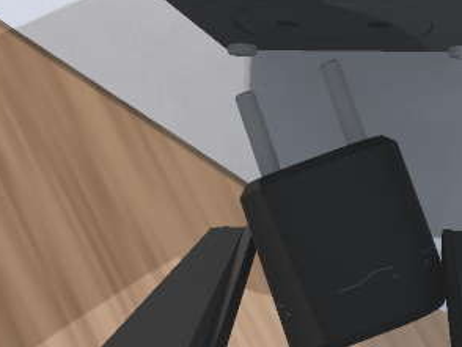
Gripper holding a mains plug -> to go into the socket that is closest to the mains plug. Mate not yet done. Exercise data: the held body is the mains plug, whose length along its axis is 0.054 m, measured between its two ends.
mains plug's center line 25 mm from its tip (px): [325, 189]
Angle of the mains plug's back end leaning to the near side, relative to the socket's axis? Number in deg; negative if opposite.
2
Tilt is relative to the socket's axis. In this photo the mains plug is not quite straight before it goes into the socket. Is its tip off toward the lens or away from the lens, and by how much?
Away from the lens, 2°
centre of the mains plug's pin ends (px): [286, 78]
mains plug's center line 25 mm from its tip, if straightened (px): [282, 197]
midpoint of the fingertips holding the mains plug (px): [348, 239]
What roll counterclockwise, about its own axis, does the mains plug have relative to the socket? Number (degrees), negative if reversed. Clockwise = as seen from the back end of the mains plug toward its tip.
-1
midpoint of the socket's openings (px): [333, 24]
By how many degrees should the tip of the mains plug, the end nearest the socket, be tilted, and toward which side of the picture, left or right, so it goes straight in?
21° to the right
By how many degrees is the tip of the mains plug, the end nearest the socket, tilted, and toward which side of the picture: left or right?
21° to the left
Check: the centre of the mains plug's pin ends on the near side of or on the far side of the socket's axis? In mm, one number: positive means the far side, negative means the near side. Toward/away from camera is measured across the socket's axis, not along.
7.0
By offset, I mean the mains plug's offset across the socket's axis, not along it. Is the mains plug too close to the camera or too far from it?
Too far
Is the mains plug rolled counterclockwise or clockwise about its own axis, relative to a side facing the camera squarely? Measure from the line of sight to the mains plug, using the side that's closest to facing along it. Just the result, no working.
counterclockwise
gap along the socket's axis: 10.3 mm
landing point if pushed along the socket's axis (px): [288, 30]
